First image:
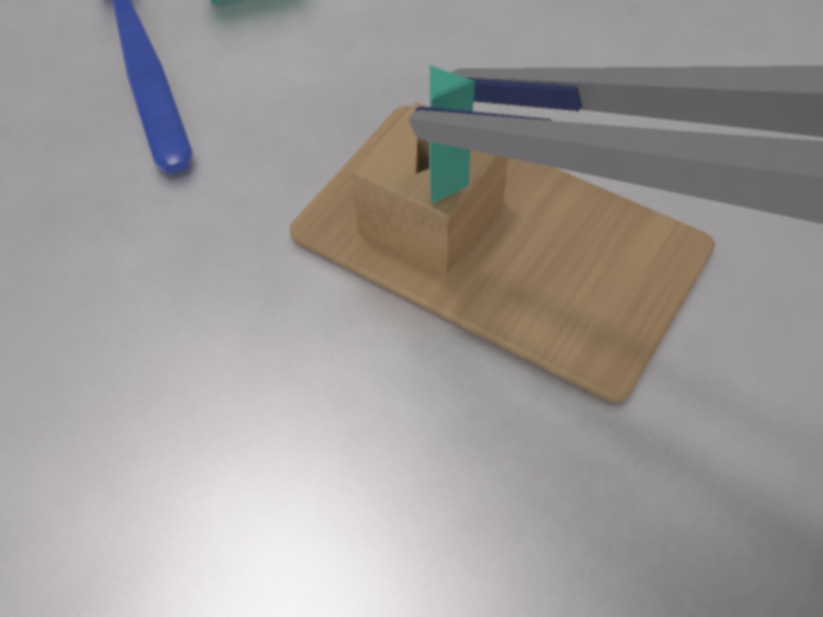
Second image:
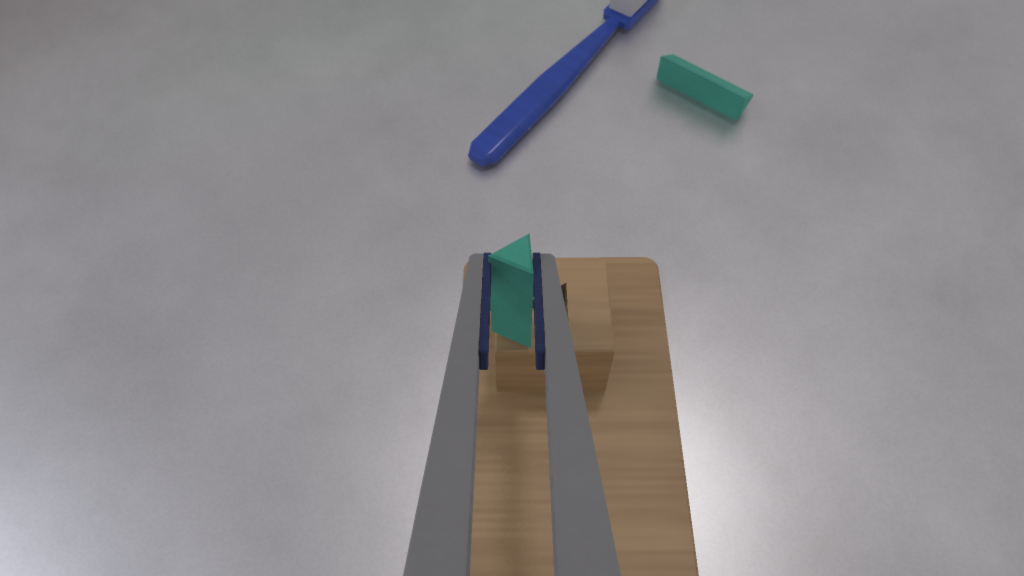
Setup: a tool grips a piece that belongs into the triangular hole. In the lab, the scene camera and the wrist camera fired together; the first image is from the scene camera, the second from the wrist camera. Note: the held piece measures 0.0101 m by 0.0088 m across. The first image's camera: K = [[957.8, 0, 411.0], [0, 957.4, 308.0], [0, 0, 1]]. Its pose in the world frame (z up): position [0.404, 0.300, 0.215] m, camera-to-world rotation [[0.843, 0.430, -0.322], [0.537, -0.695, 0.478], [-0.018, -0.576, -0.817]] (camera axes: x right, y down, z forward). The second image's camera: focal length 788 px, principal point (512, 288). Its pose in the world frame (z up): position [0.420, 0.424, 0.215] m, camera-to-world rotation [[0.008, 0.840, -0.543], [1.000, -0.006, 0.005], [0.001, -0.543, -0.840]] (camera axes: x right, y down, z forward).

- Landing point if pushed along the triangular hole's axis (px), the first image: (442, 194)
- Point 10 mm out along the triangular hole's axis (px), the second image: (554, 281)
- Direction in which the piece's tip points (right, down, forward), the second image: [0.00, 0.54, 0.84]
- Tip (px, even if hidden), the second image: (516, 330)
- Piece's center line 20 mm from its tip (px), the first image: (444, 123)
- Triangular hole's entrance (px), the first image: (431, 155)
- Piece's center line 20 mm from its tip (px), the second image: (516, 284)
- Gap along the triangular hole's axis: 1.9 mm
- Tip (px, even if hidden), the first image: (442, 188)
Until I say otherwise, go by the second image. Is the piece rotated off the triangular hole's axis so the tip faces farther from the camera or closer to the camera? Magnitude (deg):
0 degrees
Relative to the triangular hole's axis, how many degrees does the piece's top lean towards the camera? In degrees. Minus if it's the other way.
0
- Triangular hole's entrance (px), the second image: (552, 303)
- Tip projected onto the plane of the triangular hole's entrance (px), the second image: (516, 334)
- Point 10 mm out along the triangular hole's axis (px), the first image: (431, 124)
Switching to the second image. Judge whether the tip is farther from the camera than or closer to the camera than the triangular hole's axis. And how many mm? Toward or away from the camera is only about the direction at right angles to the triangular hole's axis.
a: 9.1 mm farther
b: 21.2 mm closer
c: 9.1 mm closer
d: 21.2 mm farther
c
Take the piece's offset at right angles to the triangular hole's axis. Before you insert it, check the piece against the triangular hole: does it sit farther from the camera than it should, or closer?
Closer
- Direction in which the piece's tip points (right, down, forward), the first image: [0.01, 0.57, 0.82]
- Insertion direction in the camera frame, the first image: [0.02, 0.58, 0.82]
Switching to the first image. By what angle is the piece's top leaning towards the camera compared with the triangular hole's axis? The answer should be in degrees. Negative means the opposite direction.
0
